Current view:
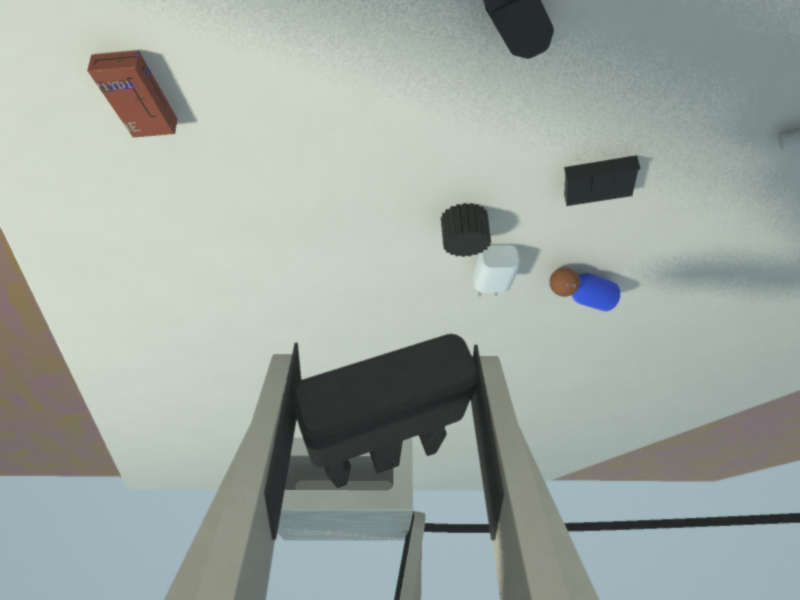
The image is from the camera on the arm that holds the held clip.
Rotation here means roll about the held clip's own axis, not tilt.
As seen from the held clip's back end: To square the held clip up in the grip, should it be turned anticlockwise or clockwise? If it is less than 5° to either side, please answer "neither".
clockwise

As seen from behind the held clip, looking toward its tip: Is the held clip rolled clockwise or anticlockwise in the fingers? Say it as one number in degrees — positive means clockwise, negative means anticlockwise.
-20

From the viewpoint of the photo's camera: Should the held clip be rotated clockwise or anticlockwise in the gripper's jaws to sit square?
clockwise
